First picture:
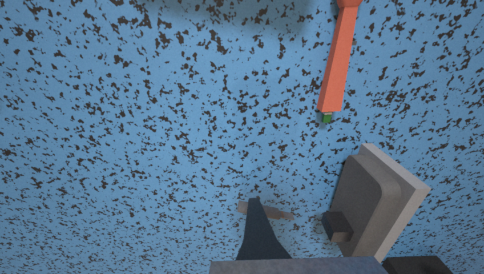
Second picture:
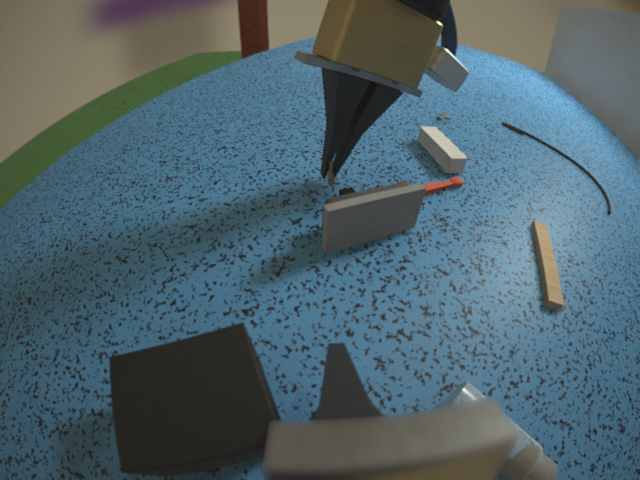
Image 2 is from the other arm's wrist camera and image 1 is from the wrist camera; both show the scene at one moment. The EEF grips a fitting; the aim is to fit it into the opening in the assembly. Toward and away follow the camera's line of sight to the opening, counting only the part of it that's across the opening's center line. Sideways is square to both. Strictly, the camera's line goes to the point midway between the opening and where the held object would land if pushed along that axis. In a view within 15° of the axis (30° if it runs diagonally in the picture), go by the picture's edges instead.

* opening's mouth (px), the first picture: x=326, y=226
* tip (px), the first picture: x=293, y=216
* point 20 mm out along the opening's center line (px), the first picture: x=294, y=227
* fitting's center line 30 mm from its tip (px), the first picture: x=249, y=208
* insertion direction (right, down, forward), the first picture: [1.00, -0.04, -0.01]
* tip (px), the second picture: x=333, y=189
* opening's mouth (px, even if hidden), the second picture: x=344, y=196
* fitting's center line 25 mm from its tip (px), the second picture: x=329, y=172
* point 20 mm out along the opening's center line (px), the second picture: x=333, y=180
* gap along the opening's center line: 19 mm
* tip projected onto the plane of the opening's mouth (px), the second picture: x=344, y=204
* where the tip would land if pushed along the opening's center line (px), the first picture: x=321, y=215
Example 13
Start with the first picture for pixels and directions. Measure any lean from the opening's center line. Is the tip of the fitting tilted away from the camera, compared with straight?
Yes
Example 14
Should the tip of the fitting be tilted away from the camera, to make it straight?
No
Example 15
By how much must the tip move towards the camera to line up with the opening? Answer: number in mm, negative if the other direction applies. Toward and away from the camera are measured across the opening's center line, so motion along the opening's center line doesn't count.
+4
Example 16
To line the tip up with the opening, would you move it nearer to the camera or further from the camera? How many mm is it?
nearer, 4 mm
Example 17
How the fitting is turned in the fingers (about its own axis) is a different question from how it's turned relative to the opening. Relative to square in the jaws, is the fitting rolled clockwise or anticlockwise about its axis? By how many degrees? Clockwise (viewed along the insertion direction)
Unclear from this view: probably between 34.0 deg clockwise and 1.0 deg clockwise. I'd look again from closer, or from another side.
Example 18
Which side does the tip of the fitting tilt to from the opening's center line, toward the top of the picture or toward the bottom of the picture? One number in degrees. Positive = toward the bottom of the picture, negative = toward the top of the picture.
+11.0
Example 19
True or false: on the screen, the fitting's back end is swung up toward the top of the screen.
True
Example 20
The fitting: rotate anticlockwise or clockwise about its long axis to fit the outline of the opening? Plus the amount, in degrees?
Unclear from this view: probably between 30.0 deg clockwise and 2.0 deg anticlockwise. I'd look again from closer, or from another side.
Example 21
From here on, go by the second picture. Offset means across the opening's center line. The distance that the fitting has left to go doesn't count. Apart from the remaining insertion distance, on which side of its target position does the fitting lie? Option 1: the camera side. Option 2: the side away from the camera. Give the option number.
2
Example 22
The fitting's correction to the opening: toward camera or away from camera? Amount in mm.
Toward camera, 6 mm.
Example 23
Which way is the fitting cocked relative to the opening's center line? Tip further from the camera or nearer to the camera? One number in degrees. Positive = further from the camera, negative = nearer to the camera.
-10.6
